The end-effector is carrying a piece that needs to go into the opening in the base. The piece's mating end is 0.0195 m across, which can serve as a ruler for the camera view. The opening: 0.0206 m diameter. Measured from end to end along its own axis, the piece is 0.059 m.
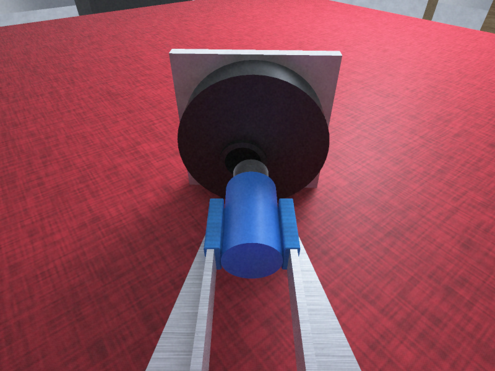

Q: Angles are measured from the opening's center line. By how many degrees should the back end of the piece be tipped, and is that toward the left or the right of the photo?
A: 2°, toward the left.
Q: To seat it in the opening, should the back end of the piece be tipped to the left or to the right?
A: left
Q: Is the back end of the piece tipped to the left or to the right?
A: right
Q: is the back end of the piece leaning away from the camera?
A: yes
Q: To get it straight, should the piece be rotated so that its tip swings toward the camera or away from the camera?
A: Away from the camera
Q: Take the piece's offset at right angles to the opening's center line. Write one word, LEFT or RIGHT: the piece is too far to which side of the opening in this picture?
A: RIGHT
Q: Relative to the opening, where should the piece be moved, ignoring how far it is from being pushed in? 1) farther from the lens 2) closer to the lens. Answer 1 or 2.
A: 2
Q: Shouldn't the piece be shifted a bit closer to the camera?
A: Yes
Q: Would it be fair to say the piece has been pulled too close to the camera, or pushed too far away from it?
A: pushed
